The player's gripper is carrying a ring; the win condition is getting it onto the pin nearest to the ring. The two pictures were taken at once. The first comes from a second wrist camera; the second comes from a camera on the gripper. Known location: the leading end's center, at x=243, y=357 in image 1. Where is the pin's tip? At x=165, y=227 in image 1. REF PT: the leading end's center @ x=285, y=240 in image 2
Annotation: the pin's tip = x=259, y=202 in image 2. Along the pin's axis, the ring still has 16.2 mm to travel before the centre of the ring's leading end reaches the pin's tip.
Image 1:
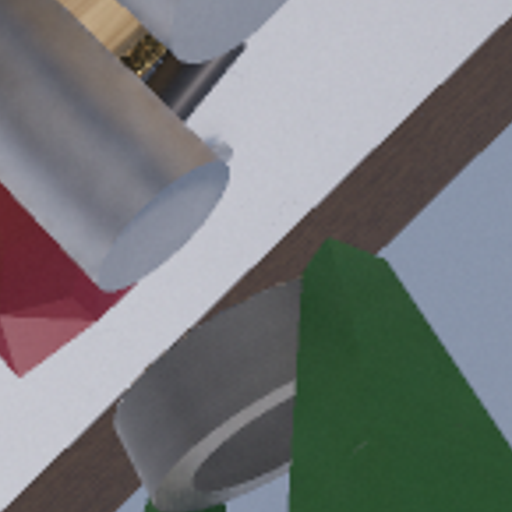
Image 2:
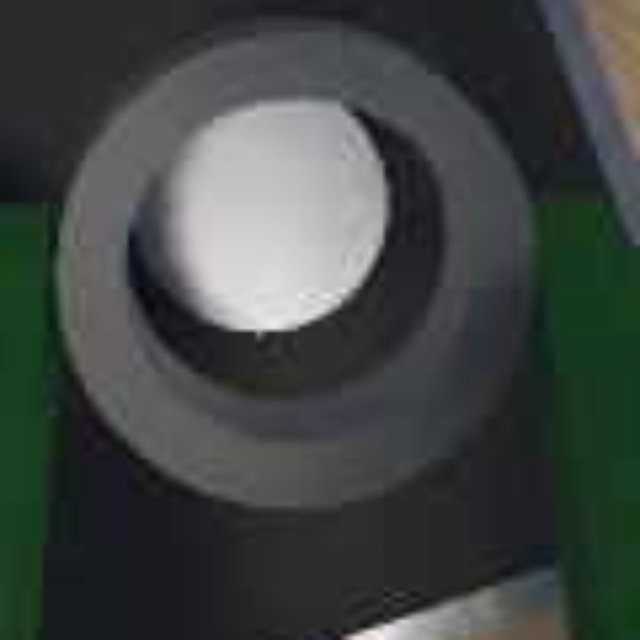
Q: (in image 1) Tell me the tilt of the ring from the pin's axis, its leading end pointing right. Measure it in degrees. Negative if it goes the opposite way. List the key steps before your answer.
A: Leading end at x=243, y=357
10 mm back along its center line: x=292, y=442
If it were straight, that would be at x=312, y=429
The difference has a component of 22.9 px left
At about 10.22 px/mm, that's 22.9 / 10.22 = 2.2 mm
Its back end leans asin(2.2 / 10) = 13° that way, so its leading end points right
Answer: 13
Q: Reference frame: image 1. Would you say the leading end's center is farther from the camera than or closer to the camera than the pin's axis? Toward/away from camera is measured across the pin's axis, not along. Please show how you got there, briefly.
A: Leading end at x=243, y=357, pin at x=165, y=227
Gap along the axis ≈ 16.2 mm
Pushed straight on, it lands at x=138, y=248
Its miss has a component of 3.8 px closer to the camera
Scale that way ≈ 2.96 px/mm
Offset = 3.8 / 2.96 = 1.3 mm
Answer: closer
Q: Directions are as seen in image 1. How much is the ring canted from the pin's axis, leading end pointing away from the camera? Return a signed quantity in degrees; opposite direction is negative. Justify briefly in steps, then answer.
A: If it were straight, the ring would be seen about 79° from end-on
It's seen about 71° from end-on
Its back end leans 79 - 71 = 8° closer to the camera, so its leading end points farther from the camera
Answer: 8
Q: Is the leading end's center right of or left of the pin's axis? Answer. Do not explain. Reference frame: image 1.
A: left
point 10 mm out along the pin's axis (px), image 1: x=229, y=292
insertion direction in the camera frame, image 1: [-0.68, -0.67, 0.31]
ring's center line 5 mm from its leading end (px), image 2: x=292, y=257
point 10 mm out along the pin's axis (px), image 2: x=257, y=194
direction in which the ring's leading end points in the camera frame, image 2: [-0.05, -0.07, 1.00]
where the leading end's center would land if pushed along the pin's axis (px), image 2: x=286, y=247
